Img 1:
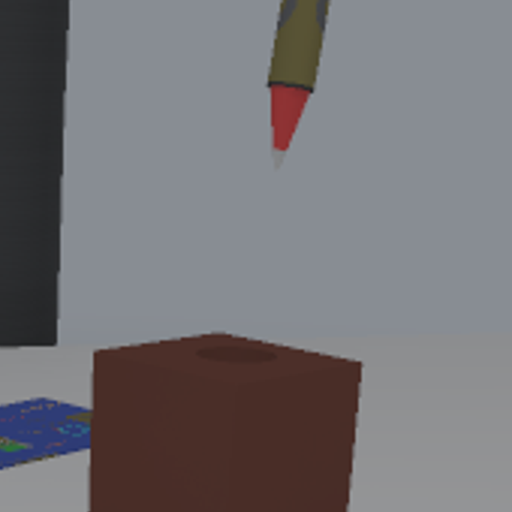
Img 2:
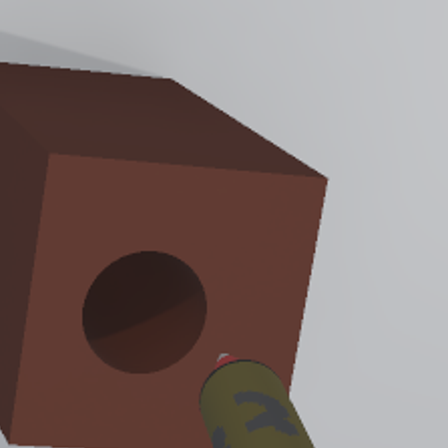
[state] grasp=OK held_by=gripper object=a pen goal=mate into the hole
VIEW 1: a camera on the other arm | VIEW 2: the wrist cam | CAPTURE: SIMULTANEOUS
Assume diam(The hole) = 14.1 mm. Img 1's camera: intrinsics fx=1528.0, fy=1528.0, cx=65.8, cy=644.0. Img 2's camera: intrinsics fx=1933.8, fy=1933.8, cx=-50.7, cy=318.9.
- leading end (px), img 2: x=223, y=357
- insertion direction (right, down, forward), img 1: [-0.03, 0.93, 0.37]
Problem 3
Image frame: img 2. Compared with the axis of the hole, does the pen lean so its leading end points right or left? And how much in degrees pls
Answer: 10° right
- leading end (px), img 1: x=276, y=170
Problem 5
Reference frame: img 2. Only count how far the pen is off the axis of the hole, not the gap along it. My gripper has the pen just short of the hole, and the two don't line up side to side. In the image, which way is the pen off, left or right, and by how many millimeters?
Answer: Left, 0.7 mm
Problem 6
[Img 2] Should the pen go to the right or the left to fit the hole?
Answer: It should go to the right.
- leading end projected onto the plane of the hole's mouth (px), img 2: x=139, y=270
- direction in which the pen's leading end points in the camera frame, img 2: [0.00, -0.29, 0.96]
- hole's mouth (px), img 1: x=236, y=354
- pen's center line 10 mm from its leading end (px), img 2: x=238, y=391
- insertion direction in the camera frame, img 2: [-0.17, -0.29, 0.94]
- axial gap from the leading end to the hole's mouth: 30.4 mm
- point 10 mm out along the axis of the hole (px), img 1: x=240, y=295
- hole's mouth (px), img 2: x=144, y=313
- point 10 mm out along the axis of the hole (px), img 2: x=169, y=340
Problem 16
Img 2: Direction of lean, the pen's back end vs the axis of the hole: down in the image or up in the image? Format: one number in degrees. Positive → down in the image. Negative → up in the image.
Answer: -1
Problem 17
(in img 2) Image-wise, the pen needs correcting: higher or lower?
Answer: Lower
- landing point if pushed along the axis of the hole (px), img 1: x=262, y=358
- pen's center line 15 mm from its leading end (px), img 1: x=293, y=72
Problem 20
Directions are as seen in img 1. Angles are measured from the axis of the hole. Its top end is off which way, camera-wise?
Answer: Away from the camera.
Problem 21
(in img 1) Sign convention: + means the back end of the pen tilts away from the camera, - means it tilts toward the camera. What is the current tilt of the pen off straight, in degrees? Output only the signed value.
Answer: +8
